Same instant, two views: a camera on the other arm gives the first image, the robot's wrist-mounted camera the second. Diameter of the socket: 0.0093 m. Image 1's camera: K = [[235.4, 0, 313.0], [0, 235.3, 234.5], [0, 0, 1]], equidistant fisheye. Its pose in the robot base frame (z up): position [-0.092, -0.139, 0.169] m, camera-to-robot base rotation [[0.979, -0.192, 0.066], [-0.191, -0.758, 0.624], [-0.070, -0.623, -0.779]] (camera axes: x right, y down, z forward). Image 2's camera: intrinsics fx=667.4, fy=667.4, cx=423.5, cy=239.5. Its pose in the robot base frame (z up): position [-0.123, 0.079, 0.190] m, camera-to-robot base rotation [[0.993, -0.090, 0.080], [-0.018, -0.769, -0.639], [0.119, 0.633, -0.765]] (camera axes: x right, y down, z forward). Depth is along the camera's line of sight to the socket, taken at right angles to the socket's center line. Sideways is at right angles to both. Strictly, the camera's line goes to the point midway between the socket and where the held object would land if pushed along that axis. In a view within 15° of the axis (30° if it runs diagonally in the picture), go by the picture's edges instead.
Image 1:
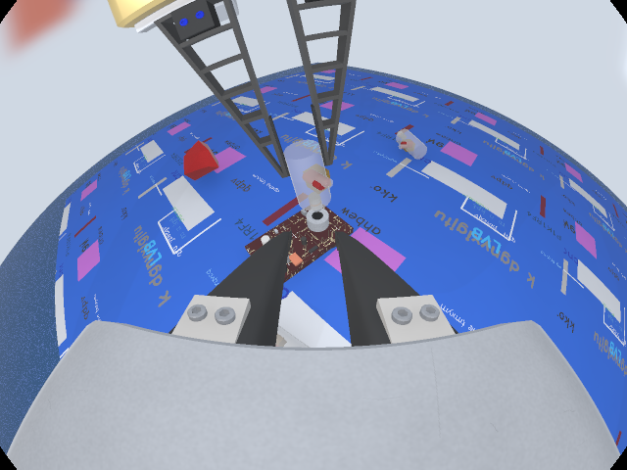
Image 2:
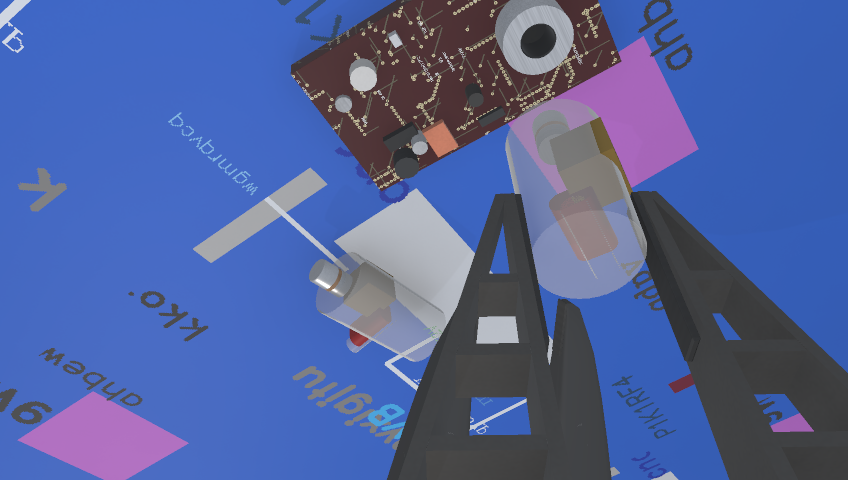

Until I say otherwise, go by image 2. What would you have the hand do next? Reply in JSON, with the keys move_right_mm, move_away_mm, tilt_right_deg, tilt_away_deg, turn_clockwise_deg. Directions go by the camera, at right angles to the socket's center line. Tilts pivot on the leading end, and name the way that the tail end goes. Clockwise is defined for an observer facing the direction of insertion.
{"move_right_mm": 8.2, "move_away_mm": -10.3, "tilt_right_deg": 5, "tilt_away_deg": 4, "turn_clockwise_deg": 0}
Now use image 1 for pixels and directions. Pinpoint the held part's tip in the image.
(317, 207)
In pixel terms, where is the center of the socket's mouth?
(317, 215)
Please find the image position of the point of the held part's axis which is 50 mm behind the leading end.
(302, 153)
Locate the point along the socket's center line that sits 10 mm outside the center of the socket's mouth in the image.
(316, 207)
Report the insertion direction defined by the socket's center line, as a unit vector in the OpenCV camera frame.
[0.07, 0.62, 0.78]
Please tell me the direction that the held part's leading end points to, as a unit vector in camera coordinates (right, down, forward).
[0.19, 0.61, 0.77]
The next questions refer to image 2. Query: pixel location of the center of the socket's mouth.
(538, 41)
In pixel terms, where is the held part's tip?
(549, 124)
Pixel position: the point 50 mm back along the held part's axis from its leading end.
(584, 245)
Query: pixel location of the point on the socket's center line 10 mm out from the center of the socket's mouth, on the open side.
(547, 56)
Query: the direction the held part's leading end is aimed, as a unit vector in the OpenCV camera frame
[0.00, -0.63, 0.78]
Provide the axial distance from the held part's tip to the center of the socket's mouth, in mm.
22.8 mm
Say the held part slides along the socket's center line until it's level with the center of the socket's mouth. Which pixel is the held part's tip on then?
(528, 85)
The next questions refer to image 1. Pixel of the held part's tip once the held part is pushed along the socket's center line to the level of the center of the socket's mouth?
(318, 226)
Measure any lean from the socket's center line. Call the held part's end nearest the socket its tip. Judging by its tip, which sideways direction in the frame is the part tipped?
Right
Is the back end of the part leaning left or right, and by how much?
Left, 7.0°
